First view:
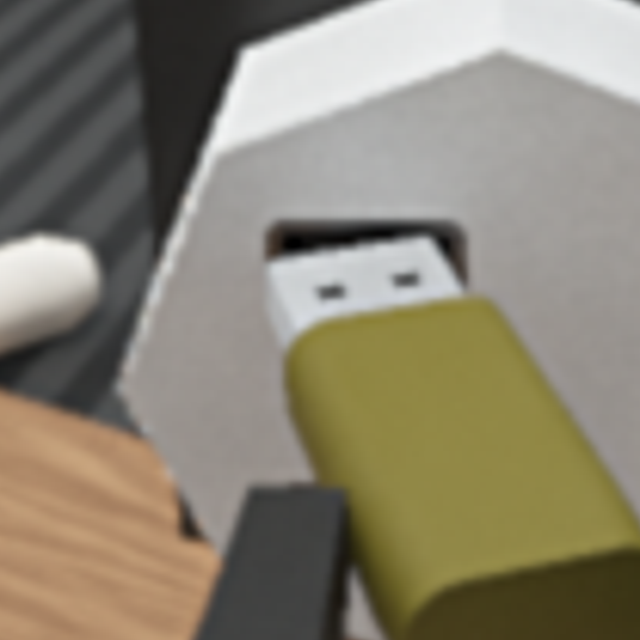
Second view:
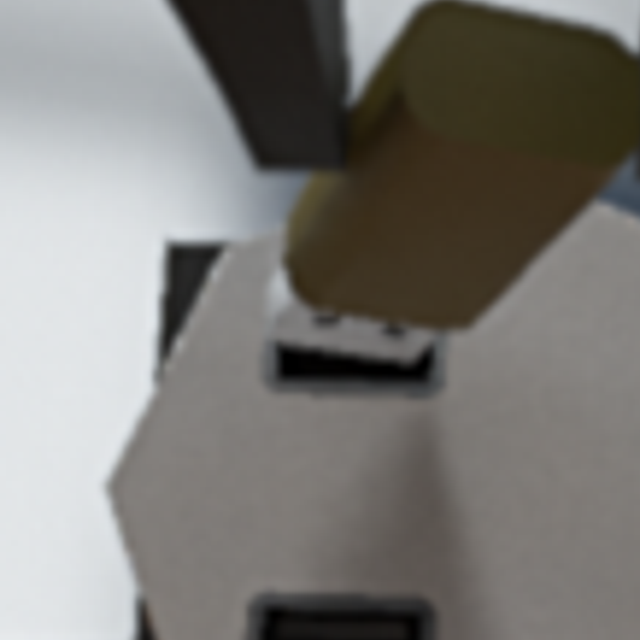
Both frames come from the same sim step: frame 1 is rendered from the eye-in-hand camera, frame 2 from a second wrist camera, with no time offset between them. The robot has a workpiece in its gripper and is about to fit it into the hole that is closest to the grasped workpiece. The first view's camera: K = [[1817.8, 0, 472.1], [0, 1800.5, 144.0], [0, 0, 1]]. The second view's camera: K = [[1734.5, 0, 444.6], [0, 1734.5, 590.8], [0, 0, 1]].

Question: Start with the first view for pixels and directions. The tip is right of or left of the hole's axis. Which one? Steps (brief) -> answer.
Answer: Tip at (349, 275), hole at (366, 262)
Gap along the axis ≈ 3.6 mm
Pushed straight in, it lands at (353, 250)
Its miss has a component of 14.5 px left
Scale that way ≈ 13.72 px/mm
Offset = 14.5 / 13.72 = 1.1 mm
Final answer: Left
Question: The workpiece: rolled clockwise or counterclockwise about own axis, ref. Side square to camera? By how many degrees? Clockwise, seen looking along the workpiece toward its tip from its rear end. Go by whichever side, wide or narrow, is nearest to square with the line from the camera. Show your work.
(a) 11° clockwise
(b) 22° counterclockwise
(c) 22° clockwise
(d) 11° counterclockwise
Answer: Across its tip, its midline runs from (266, 288) to (430, 262)
Square to the camera, that would run from (274, 315) to (423, 235)
So it's rolled about 22° clockwise
Final answer: c
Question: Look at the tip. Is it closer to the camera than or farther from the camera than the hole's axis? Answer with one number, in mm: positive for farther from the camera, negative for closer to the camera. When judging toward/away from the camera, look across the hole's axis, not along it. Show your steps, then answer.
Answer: The first view: tip at (349, 275), hole at (366, 262)
The second view: tip at (341, 324), hole at (355, 353)
Let g be the gap along the axis, d the offset away from the first view's camera, and s the offset to the right in the first view
s ≈ -1.1 mm
In the first view it looks 1.1 mm out along the axis: 0.5 g + 0.87 d + 0.01 s = 1.1
In the second view it looks 2.3 mm out along the axis: 0.36 g - 0.87 d - 0.34 s = 2.3
Solving: g = 3.5 mm, d = -0.8 mm
Final answer: -0.8
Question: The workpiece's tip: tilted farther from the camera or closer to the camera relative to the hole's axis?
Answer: Farther
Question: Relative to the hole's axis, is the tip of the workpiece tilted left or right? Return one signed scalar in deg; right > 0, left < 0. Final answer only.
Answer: -19
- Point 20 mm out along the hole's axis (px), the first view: (343, 417)
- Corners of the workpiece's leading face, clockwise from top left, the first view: (264, 260), (429, 235), (430, 289), (268, 316)
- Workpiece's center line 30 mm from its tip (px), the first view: (482, 522)
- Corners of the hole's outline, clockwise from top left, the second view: (278, 321), (434, 325), (432, 385), (274, 380)
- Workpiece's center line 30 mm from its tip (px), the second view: (469, 156)
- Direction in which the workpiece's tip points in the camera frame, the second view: [-0.32, 0.20, 0.93]
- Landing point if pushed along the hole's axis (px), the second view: (344, 341)
